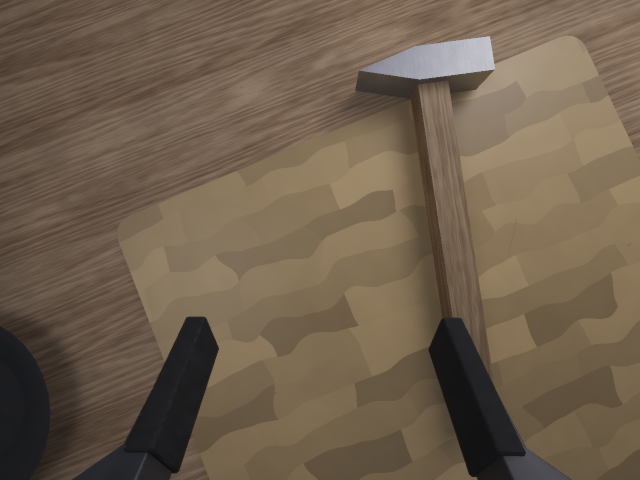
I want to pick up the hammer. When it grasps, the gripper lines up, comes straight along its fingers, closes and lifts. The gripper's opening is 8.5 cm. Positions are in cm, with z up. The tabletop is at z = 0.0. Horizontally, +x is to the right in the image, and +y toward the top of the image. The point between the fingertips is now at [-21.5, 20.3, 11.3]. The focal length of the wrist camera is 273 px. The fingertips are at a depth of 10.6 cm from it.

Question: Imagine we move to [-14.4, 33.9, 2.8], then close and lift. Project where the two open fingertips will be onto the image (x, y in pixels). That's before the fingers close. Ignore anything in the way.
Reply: [363, 105] and [482, 104]

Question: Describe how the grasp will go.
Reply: The fingers miss it, and close on air.
